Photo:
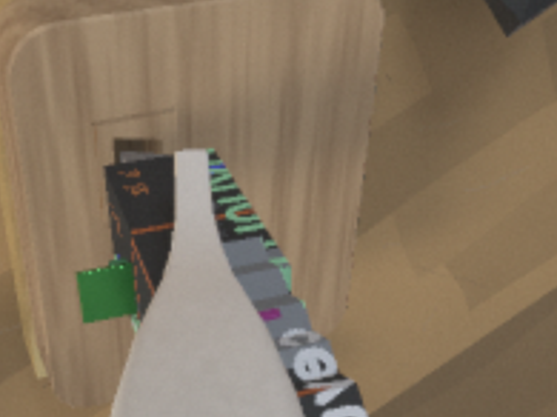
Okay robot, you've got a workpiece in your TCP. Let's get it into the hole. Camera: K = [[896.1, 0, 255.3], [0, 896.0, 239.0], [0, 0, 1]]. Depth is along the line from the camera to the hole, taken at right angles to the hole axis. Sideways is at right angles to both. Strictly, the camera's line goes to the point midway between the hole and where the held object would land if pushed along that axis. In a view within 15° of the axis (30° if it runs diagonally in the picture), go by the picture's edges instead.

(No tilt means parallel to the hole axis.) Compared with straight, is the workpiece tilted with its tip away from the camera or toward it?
It's tilted with its tip away from the camera.
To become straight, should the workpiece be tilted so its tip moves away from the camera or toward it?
It should be tilted so its tip moves toward the camera.
